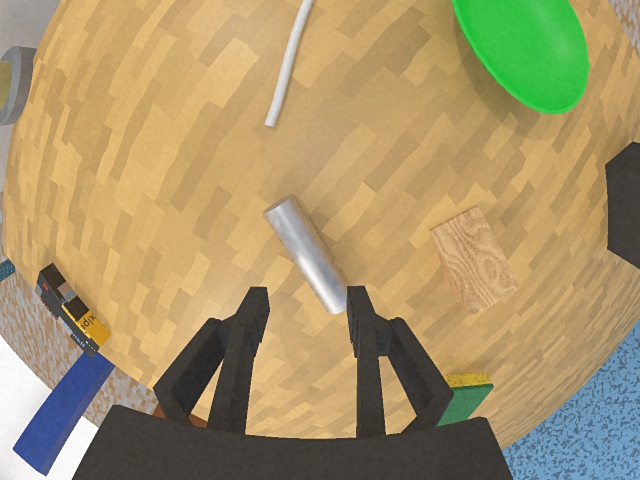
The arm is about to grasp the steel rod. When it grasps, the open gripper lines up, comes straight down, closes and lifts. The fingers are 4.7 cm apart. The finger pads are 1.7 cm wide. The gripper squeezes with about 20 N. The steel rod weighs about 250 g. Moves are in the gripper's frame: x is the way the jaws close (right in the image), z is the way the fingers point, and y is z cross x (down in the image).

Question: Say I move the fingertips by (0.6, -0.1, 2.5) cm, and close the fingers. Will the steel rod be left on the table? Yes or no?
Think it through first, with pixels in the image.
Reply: Open fingertips: (283, 277) and (352, 276)
Their height above the table: 1.0 cm
Way in: clear.
The fingers overlap it by 1.3 cm from their tips.
Width at the pads: 3.1 cm
Once gripped, the pads press on it head-on.
Weight: about 250 g
Center of mass: (311, 257), 1.8 cm horizontally from the middle of where it's gripped
The pads can hold that.
Answer: No

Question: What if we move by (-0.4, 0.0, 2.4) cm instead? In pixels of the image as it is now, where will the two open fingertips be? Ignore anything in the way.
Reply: (268, 279) and (337, 278)
